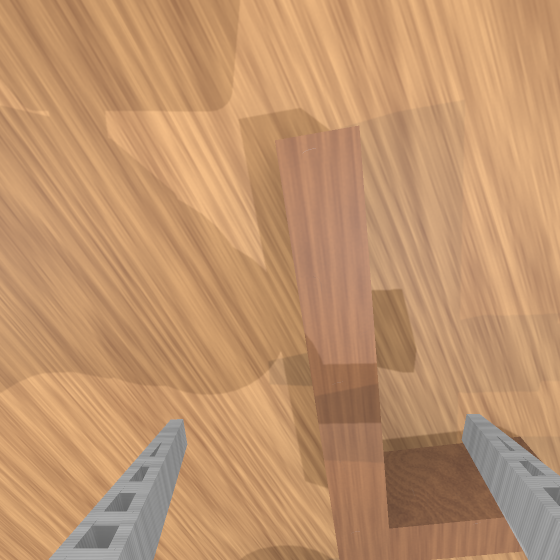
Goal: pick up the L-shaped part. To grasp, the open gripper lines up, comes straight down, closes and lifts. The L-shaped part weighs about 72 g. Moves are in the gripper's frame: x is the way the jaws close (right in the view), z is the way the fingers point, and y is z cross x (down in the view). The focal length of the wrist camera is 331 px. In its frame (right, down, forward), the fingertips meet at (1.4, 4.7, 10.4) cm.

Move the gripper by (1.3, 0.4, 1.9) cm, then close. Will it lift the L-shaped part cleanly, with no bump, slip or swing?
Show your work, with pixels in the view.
Open fingertips: (236, 398) and (471, 394)
Their height above the table: 0.8 cm
Way in: clear.
The fingers overlap it by 2.3 cm from their tips.
Width at the pads: 1.9 cm
Once gripped, the pads press on it head-on.
Weight: about 72 g
Center of mass: (380, 413), 1.2 cm horizontally from the middle of where it's gripped
The pads can hold that.
Answer: Yes

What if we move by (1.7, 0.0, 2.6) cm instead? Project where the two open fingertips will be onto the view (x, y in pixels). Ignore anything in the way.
(246, 379) and (472, 374)
